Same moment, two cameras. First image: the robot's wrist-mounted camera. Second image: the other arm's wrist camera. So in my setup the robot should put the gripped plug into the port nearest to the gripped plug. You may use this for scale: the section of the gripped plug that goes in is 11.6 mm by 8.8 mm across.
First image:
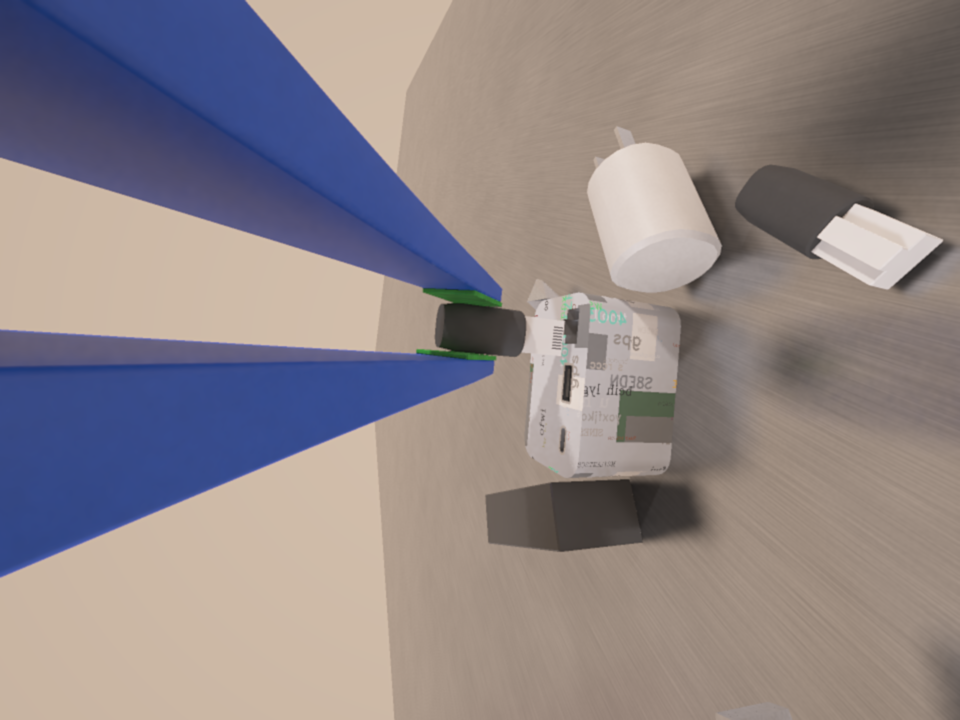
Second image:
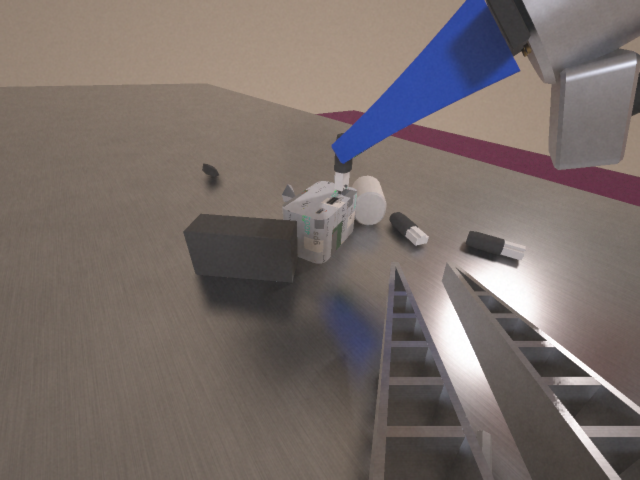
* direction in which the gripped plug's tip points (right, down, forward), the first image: [0.94, 0.08, 0.34]
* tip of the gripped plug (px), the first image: (557, 338)
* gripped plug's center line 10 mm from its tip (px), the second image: (342, 176)
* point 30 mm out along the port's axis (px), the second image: (346, 155)
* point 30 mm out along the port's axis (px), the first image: (491, 316)
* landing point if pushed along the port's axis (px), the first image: (570, 339)
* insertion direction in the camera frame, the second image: [-0.05, 0.84, 0.54]
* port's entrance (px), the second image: (343, 191)
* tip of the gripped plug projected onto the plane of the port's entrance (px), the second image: (341, 193)
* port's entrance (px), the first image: (572, 326)
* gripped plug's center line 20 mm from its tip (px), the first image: (504, 332)
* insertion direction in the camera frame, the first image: [0.94, 0.08, 0.34]

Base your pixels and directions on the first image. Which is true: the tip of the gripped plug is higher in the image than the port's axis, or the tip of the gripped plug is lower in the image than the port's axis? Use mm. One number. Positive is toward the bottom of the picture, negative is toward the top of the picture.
+4.7

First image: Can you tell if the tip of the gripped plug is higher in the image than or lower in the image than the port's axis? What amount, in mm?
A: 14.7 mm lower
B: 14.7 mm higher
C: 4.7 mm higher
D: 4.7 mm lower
D
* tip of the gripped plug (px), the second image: (341, 188)

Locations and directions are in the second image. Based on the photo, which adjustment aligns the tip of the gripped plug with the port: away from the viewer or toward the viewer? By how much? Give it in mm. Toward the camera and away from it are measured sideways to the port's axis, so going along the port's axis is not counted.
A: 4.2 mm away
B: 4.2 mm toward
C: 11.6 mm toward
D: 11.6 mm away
A

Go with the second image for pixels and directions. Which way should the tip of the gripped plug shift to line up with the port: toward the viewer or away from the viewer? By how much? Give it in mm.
4.2 mm away

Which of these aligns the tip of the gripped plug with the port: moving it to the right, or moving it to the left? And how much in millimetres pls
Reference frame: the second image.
2.1 mm right
